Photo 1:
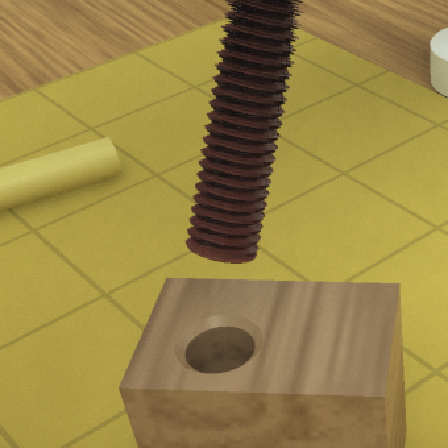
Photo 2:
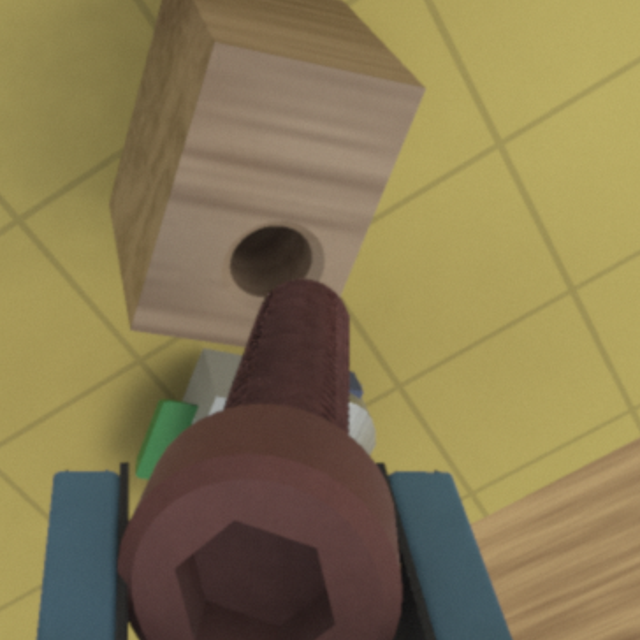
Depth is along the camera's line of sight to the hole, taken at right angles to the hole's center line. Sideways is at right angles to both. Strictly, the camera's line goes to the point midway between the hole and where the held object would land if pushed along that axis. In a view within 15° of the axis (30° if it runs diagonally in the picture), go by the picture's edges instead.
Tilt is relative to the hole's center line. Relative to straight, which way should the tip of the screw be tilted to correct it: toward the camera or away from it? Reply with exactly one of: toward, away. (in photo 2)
toward
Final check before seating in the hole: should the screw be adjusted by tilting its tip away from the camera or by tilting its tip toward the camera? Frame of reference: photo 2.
It should be adjusted by tilting its tip 24° toward the camera.
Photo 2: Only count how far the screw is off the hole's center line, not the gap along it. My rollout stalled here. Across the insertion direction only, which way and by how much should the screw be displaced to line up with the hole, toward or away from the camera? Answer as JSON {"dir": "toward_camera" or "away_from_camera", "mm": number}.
{"dir": "away_from_camera", "mm": 4.7}
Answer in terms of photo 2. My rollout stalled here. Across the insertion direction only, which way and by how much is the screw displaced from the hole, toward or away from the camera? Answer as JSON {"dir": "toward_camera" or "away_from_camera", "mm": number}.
{"dir": "toward_camera", "mm": 4.7}
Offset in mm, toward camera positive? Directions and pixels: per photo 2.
4.7 mm
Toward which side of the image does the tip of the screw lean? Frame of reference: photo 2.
Right
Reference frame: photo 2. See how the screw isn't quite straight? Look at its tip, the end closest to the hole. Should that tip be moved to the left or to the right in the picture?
Left
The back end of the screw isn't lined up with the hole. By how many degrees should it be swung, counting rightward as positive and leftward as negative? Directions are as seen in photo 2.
+8°
